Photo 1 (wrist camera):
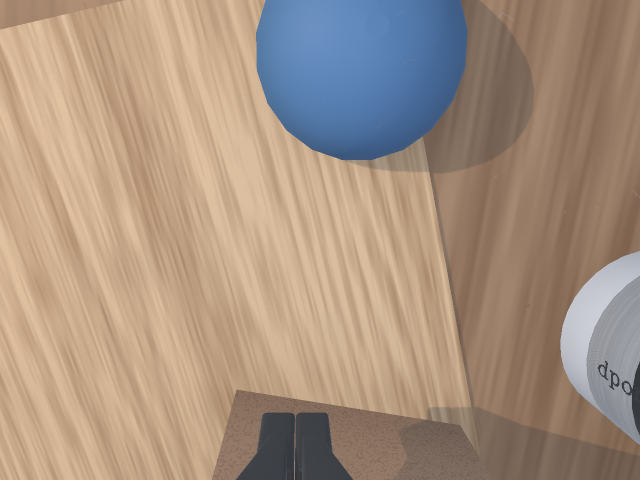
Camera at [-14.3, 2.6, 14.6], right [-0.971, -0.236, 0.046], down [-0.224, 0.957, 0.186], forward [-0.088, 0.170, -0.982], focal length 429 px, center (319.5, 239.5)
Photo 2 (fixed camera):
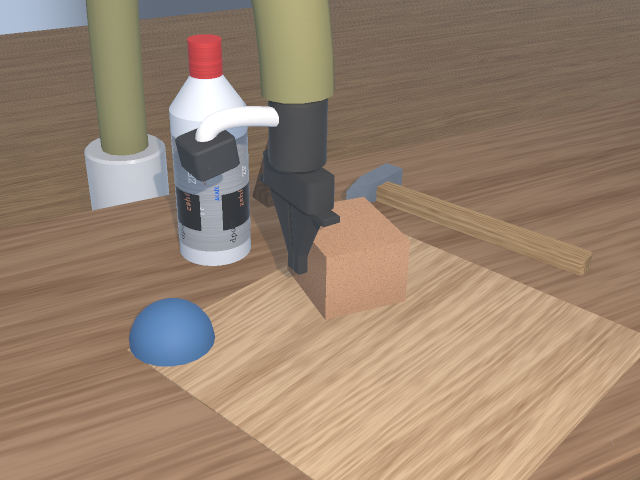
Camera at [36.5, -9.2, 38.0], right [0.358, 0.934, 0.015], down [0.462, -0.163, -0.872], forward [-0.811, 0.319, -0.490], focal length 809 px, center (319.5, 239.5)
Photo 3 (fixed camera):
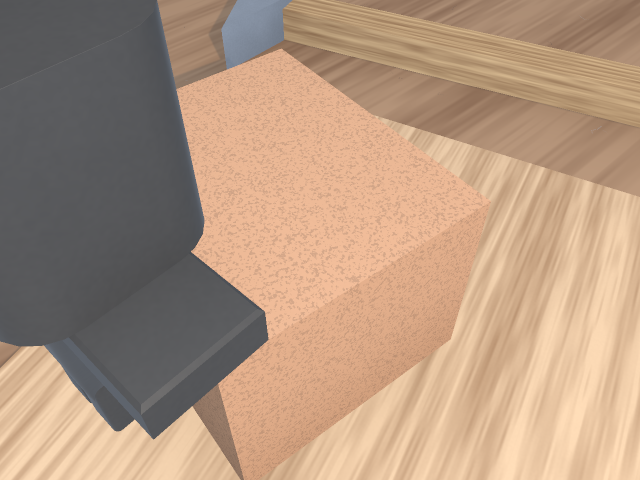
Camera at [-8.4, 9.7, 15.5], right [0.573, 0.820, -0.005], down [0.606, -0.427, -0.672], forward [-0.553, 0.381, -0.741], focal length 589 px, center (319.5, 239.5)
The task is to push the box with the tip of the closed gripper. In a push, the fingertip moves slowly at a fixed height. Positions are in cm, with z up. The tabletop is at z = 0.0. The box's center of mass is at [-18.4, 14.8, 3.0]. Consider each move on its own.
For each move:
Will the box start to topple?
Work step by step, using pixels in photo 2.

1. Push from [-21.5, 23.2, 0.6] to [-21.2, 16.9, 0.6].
Center of mass: [345, 255]
Path: [415, 246] to [354, 259]
The push is 0.6 cm up, and the edge of the base is 4.2 cm past the center of mass.
Tipping takes table friction over about 7.0, and most tables have less.
Answer: No.

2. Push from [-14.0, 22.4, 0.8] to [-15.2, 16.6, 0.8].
Center of mass: [345, 255]
Path: [446, 286] to [379, 291]
The push is 0.8 cm up, and the edge of the base is 4.3 cm past the center of mass.
Tipping takes table friction over about 5.4, and most tables have less.
Answer: No.

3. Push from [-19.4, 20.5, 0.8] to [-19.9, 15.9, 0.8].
Center of mass: [345, 255]
Path: [398, 260] to [349, 266]
The push is 0.8 cm up, and the edge of the base is 4.3 cm past the center of mass.
Tipping takes table friction over about 5.4, and most tables have less.
Answer: No.
